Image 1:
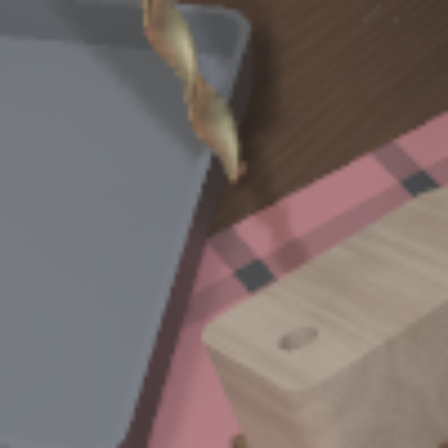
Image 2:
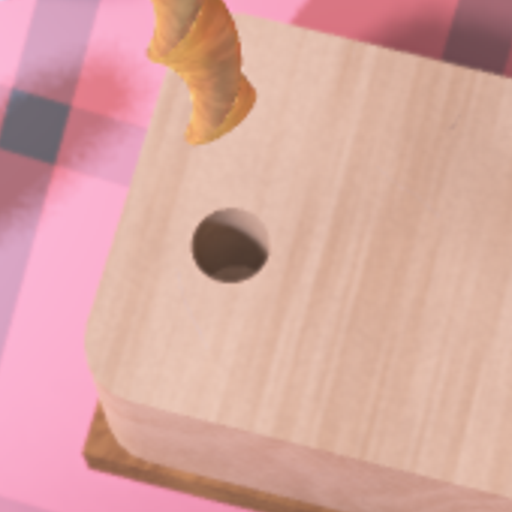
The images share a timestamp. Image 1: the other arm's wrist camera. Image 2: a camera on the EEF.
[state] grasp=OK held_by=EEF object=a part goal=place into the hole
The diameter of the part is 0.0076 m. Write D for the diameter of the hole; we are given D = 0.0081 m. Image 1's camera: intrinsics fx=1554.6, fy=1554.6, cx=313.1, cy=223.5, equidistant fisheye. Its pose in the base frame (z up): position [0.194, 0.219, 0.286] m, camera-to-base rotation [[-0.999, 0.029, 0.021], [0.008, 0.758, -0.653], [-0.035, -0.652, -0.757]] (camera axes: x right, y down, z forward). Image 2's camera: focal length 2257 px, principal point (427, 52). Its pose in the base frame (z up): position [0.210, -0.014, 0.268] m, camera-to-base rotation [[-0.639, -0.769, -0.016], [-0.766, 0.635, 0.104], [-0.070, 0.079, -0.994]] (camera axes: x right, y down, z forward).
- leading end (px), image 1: (236, 170)
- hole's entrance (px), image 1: (298, 338)
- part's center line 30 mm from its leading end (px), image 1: (168, 34)
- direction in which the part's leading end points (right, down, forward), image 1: [0.38, 0.79, 0.48]
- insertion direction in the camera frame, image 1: [0.32, 0.85, 0.41]
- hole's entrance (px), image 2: (230, 245)
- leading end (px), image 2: (220, 115)
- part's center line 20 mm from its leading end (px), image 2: (184, 25)
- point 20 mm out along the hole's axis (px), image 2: (224, 180)
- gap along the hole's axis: 37.9 mm
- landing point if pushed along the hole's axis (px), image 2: (234, 249)
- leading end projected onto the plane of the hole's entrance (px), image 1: (301, 338)
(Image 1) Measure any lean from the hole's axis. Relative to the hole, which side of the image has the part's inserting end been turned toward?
Right
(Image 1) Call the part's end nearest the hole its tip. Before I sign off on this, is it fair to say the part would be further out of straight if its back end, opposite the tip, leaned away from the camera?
No
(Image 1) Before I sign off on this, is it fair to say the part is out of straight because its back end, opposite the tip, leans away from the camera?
No
